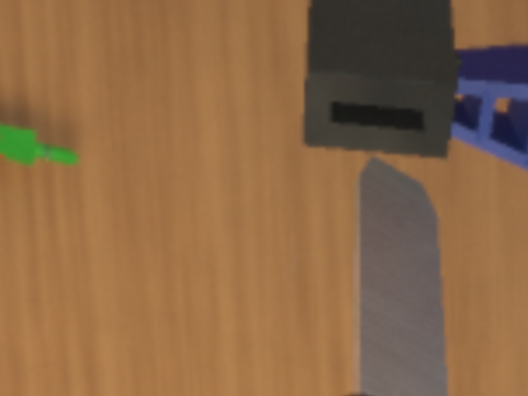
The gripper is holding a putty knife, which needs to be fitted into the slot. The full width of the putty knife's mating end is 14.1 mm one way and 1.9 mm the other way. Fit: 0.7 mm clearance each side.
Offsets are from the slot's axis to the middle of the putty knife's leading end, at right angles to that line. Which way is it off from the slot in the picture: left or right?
Right
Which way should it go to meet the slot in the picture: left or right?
Left
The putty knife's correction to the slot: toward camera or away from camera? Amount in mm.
Toward camera, 4.1 mm.
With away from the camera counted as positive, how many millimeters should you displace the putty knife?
-4.1 mm
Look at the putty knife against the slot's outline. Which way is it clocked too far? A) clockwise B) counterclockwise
A
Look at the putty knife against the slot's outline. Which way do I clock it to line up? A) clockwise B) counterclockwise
B
